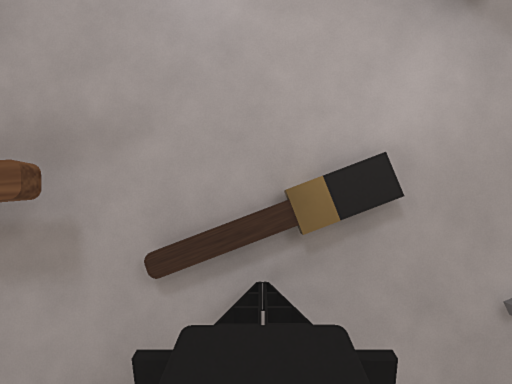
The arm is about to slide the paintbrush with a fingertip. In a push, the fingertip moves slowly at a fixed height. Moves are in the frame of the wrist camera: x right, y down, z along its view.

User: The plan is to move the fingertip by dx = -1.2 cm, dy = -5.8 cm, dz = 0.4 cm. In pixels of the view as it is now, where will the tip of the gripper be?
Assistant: [245, 199]

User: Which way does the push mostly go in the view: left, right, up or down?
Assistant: up

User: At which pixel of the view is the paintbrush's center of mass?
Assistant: [285, 215]

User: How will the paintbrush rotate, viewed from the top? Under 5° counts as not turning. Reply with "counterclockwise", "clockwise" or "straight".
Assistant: clockwise
